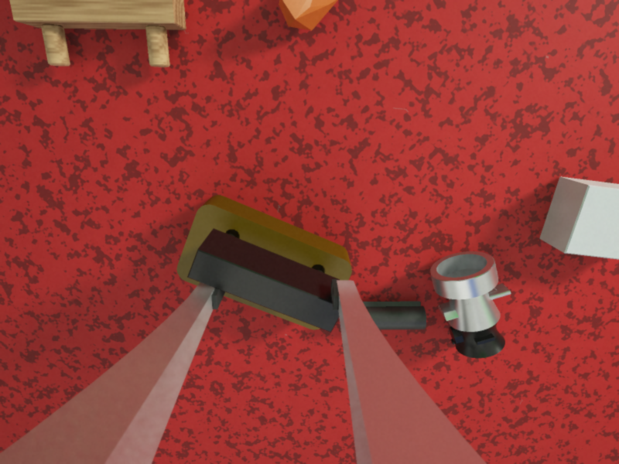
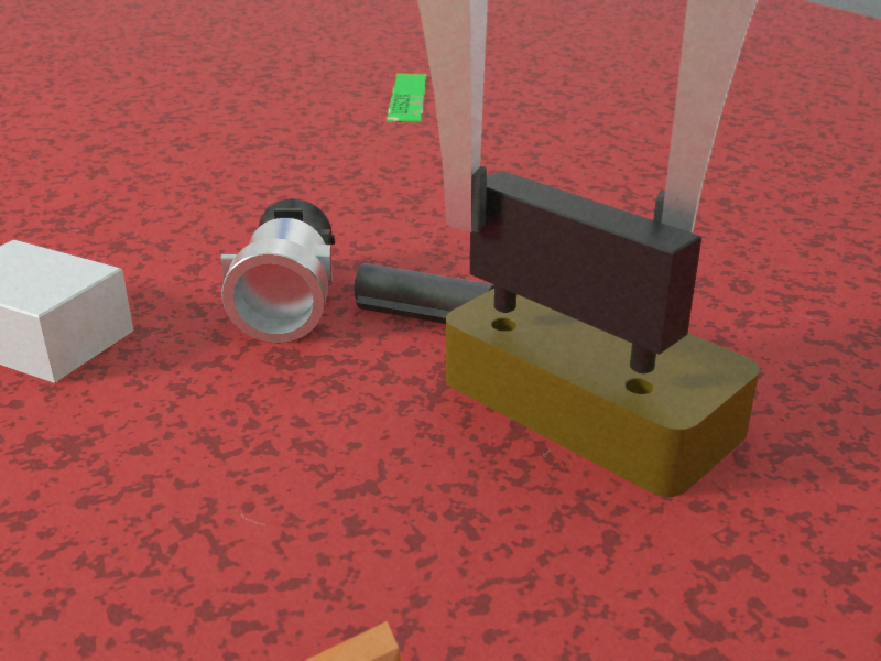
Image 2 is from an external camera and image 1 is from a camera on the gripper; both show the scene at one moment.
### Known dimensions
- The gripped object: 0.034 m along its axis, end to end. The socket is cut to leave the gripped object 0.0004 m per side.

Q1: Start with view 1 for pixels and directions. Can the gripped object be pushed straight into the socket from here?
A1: Yes. It's lined up and straight, so slide it straight in.
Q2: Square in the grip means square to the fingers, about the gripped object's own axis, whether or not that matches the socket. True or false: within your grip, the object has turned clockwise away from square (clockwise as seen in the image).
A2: True
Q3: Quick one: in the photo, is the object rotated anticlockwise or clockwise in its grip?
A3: It's rotated clockwise in its grip.
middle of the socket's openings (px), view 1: (275, 254)
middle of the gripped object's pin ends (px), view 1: (274, 257)
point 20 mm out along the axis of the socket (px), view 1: (271, 271)
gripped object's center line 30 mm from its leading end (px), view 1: (268, 287)
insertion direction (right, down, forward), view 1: [-0.01, -0.32, 0.95]
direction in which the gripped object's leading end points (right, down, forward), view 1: [-0.01, -0.33, 0.95]
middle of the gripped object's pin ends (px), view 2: (569, 336)
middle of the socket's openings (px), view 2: (568, 353)
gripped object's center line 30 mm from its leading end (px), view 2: (578, 225)
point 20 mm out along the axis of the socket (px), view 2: (574, 282)
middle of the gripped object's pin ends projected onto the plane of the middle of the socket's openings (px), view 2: (568, 353)
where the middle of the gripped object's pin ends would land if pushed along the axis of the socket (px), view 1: (275, 253)
